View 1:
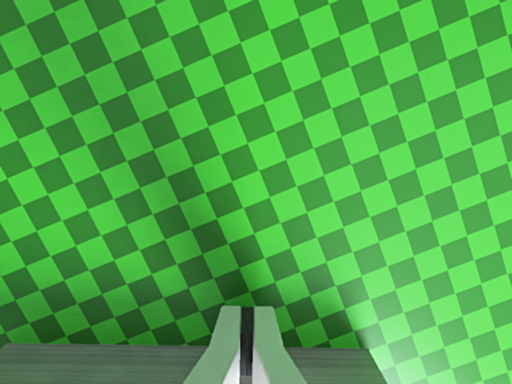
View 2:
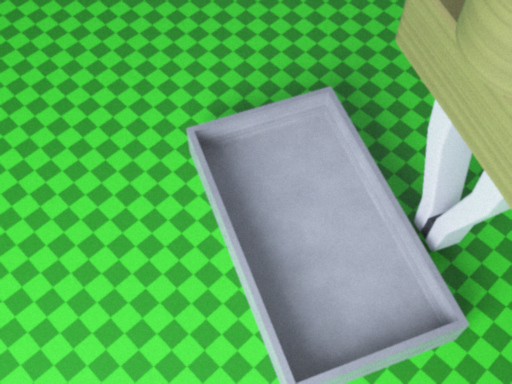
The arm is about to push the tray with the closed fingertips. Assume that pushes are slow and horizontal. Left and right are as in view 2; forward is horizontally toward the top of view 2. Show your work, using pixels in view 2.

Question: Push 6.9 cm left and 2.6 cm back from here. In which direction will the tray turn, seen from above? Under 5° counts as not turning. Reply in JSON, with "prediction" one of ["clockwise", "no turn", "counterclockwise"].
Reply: Center of mass: (311, 231)
Path: (436, 230) to (324, 270)
Looking along the push, its line passes 2.8 cm left of the center of mass.
Pushing on the left turns it clockwise.
Answer: {"prediction": "clockwise"}
